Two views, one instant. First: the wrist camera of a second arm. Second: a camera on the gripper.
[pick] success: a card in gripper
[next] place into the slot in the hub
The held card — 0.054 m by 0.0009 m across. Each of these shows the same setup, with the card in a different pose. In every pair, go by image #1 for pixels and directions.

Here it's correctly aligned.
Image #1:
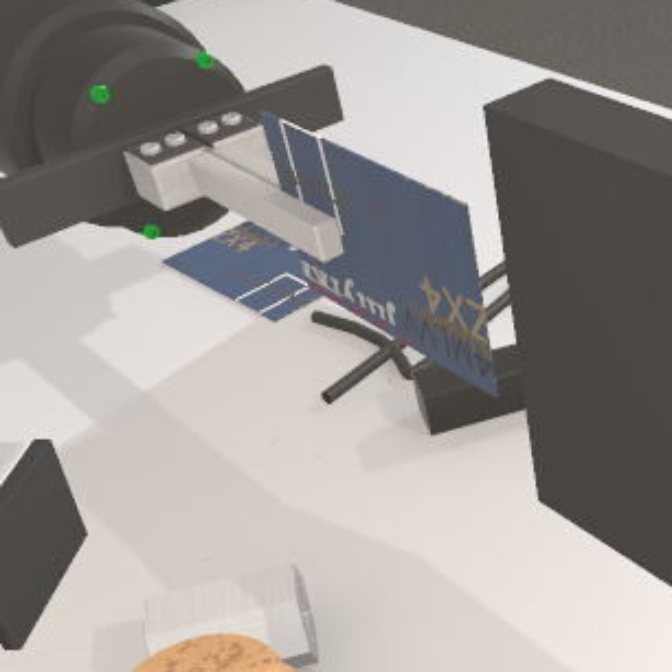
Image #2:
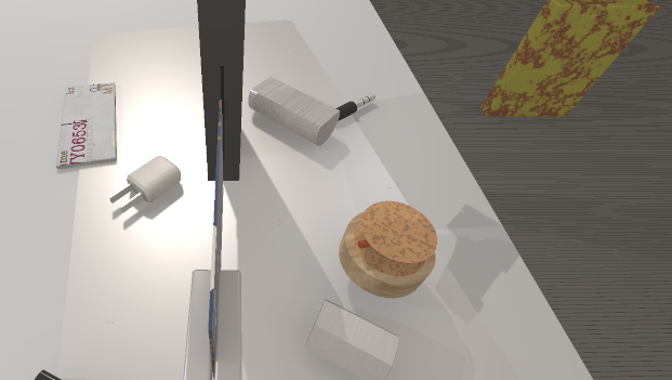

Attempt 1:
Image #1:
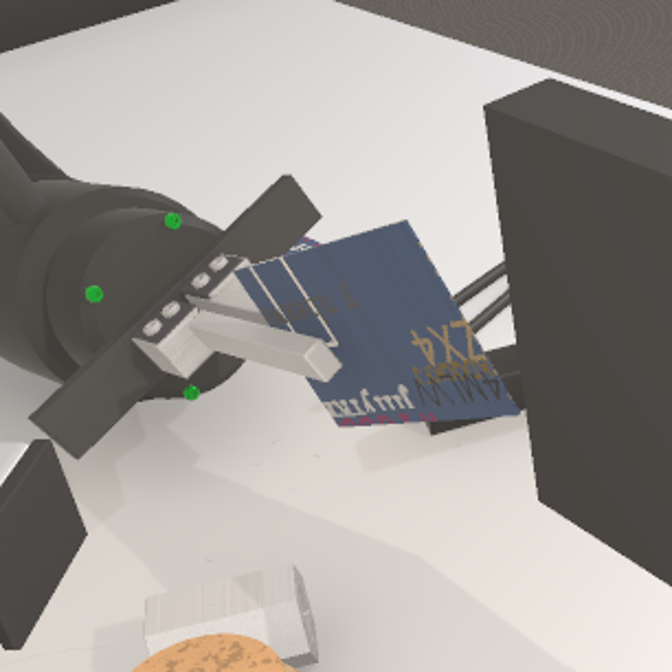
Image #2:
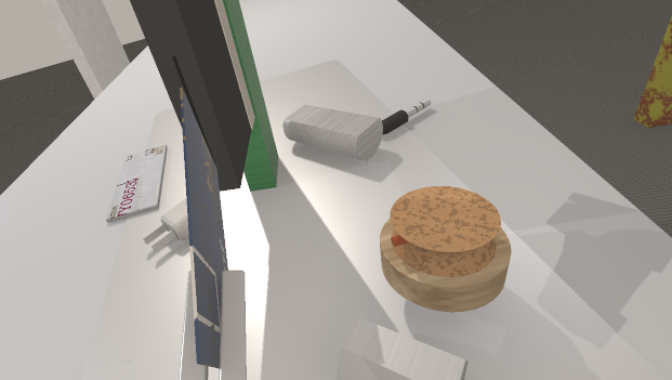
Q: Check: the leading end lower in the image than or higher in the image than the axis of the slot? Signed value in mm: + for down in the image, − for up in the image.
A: 4.9

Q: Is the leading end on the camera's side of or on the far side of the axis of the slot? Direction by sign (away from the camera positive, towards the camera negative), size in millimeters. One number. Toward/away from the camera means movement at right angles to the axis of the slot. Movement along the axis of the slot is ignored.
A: -5.1

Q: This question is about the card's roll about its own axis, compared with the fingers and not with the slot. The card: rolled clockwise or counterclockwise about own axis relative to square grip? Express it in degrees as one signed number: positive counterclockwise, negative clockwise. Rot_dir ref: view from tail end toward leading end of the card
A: 11

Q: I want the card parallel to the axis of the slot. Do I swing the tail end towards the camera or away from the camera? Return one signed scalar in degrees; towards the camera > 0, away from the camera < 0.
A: 15
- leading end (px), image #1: (465, 321)

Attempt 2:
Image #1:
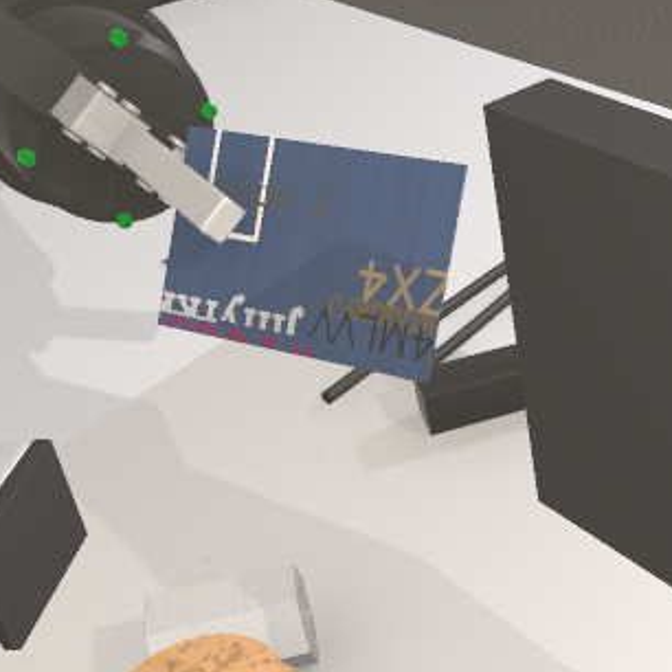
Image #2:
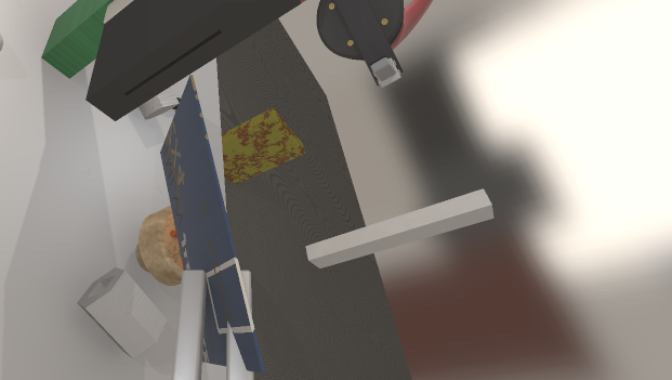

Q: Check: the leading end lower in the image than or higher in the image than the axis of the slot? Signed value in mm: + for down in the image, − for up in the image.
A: -2.9

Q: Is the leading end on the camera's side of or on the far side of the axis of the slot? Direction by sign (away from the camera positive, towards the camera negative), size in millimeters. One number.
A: -2.8

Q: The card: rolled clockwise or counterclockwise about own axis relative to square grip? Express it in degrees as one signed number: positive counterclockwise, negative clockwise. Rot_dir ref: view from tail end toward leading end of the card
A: -20

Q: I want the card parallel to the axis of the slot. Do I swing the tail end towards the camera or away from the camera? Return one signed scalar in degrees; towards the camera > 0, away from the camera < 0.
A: -14
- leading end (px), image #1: (447, 275)

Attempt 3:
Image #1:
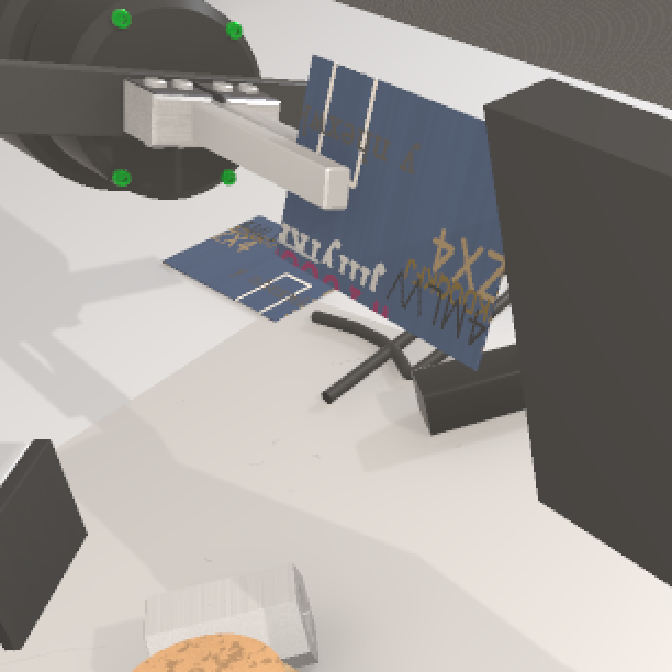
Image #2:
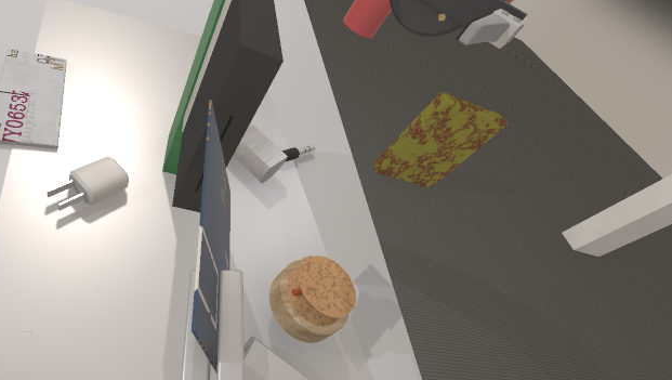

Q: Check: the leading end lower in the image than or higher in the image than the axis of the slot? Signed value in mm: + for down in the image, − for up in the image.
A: -12.3

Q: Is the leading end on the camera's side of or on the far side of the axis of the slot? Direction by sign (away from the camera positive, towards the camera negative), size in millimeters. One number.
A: -11.1

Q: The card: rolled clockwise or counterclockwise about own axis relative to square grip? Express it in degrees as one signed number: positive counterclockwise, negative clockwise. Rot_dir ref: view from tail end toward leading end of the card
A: 8

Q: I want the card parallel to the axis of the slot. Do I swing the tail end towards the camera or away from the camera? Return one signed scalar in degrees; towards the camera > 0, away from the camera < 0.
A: 0
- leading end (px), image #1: (506, 260)

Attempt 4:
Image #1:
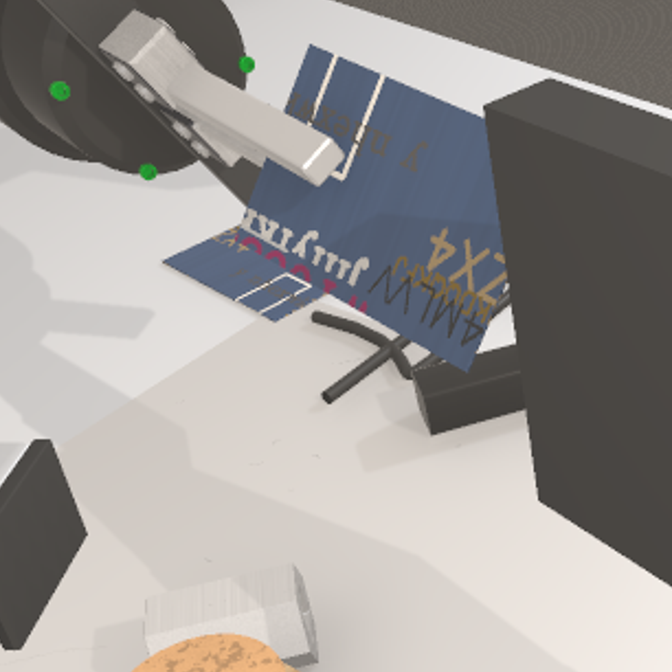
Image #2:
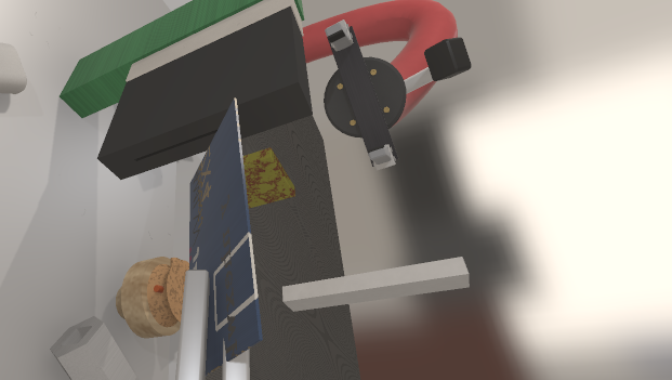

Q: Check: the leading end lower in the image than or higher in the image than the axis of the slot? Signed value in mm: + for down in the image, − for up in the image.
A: -12.3

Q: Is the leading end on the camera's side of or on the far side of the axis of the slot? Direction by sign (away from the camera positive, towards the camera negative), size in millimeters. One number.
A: -10.6

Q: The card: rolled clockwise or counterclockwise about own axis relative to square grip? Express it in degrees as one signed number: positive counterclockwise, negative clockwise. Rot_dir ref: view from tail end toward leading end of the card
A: -22

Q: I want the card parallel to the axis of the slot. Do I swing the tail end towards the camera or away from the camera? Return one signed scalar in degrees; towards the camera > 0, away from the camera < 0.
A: -7
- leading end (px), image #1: (514, 264)
